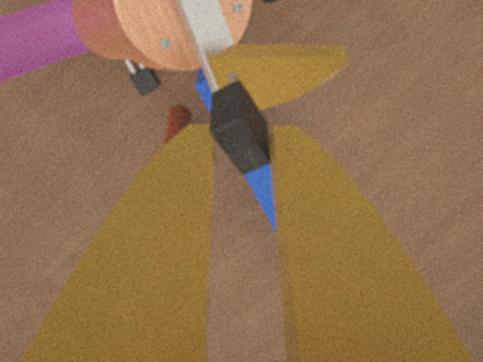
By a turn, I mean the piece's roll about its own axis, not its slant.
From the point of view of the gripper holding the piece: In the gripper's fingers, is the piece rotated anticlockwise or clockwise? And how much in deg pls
31.1 deg anticlockwise
